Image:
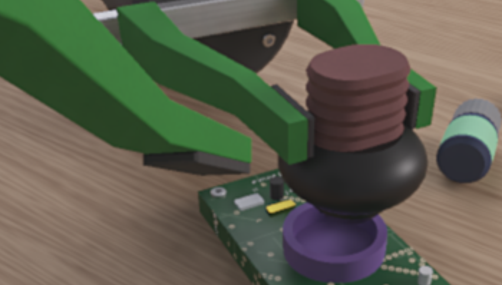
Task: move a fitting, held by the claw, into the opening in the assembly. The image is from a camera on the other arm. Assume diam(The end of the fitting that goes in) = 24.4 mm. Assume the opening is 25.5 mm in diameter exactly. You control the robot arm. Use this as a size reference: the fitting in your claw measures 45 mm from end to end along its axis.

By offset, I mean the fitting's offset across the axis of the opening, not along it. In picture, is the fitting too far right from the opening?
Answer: Yes

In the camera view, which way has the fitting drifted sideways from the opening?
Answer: To the right

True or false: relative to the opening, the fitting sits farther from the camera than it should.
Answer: True

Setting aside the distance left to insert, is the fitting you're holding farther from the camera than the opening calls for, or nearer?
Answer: Farther
